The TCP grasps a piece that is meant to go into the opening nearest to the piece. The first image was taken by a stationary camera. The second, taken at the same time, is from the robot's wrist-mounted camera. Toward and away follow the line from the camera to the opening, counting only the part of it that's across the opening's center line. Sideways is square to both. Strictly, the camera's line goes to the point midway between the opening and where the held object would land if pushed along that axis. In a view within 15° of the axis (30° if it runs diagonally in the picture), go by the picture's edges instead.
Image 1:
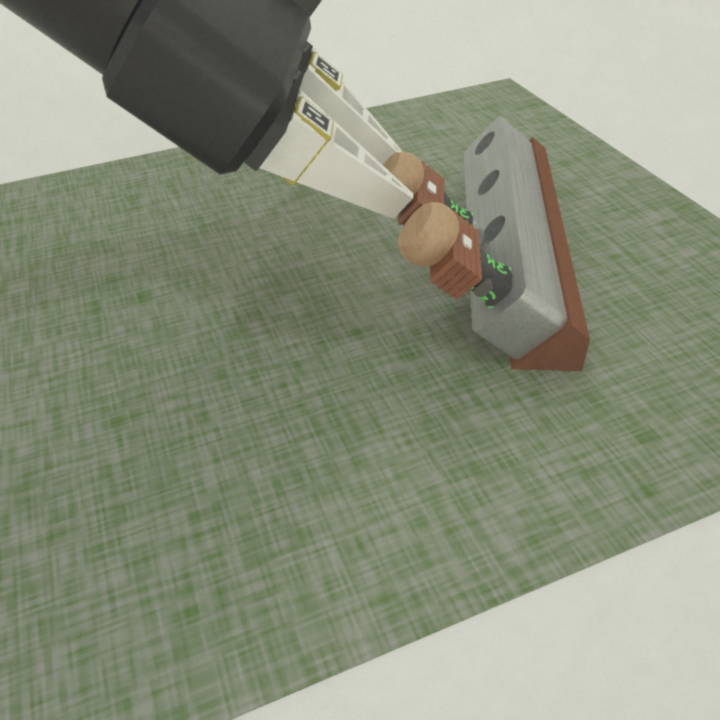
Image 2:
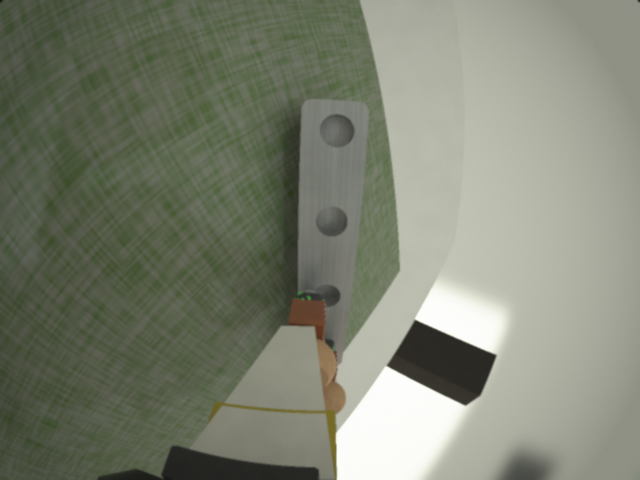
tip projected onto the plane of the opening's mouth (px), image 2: [309, 296]
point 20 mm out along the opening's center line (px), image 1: [462, 205]
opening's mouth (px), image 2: [326, 296]

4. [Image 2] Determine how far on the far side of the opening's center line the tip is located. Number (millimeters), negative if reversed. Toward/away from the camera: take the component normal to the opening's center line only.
0
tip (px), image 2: [309, 297]
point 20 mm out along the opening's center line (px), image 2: [327, 318]
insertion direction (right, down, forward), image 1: [0.78, 0.49, 0.38]
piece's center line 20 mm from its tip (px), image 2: [307, 319]
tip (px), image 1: [476, 241]
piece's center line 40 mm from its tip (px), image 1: [414, 194]

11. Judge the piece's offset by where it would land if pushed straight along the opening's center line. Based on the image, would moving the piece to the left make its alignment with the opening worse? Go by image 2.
Yes

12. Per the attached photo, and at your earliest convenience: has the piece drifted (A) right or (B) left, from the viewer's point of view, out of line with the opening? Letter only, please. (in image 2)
B
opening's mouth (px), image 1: [493, 229]
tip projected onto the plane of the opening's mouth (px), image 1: [478, 243]
